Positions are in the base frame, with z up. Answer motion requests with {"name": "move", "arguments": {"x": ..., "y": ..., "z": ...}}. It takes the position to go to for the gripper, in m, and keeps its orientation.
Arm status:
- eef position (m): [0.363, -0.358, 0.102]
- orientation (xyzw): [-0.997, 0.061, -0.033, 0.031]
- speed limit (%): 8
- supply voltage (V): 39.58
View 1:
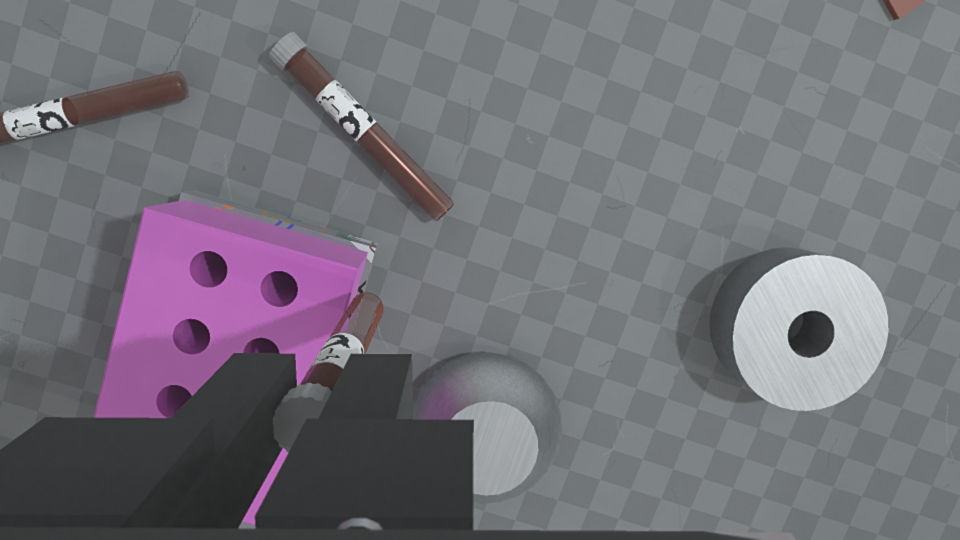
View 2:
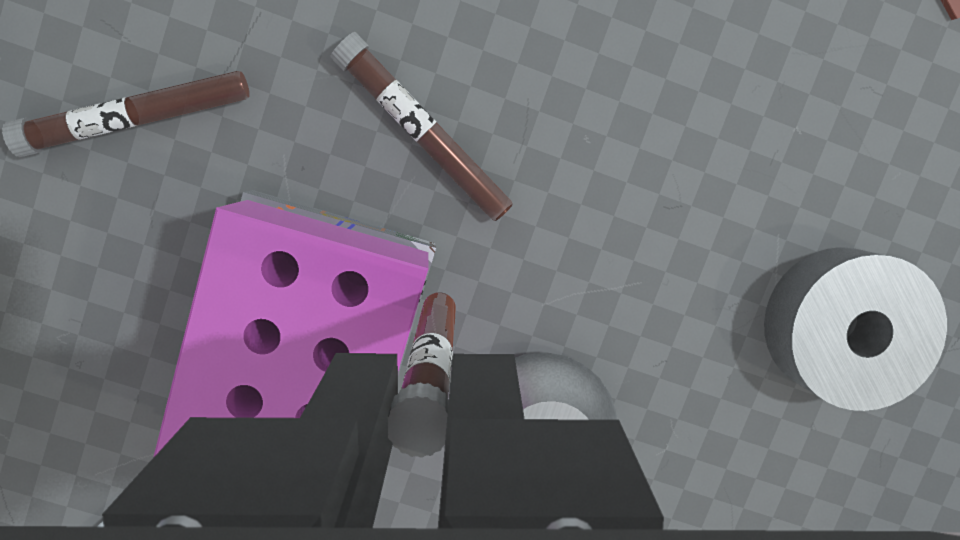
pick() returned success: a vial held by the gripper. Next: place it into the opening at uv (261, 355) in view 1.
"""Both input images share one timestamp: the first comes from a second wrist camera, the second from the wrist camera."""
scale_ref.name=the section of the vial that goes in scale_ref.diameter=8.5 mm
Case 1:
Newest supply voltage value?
39.58 V
